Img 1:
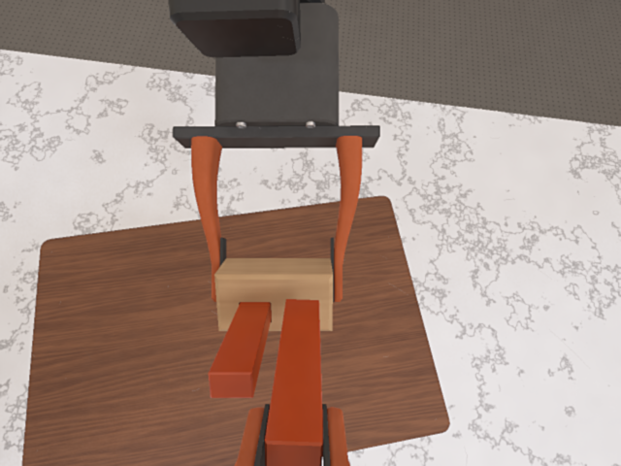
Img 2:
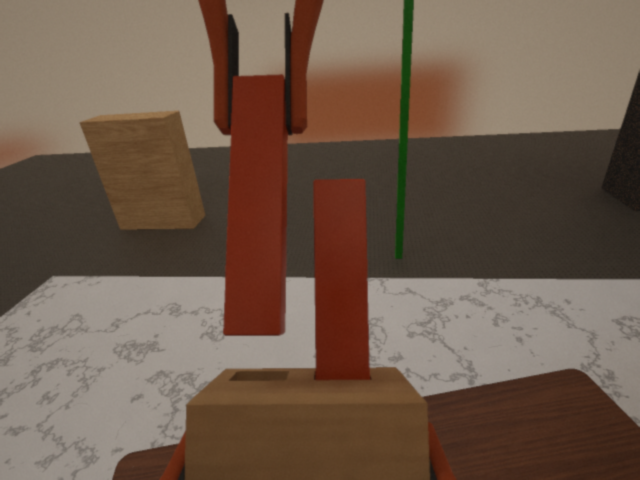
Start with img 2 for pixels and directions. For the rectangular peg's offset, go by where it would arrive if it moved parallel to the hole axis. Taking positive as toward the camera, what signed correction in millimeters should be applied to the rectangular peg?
-7 mm
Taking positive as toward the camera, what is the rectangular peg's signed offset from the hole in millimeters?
+7 mm
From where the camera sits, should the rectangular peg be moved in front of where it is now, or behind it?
behind
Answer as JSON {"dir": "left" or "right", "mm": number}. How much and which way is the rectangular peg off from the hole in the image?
{"dir": "left", "mm": 1}
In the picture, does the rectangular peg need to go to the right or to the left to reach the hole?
It needs to go to the right.
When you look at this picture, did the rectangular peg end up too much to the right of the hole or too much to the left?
left
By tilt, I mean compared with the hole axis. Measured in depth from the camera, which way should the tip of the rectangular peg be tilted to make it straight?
Away from the camera
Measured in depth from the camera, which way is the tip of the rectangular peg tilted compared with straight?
Toward the camera
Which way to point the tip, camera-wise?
Away from the camera.
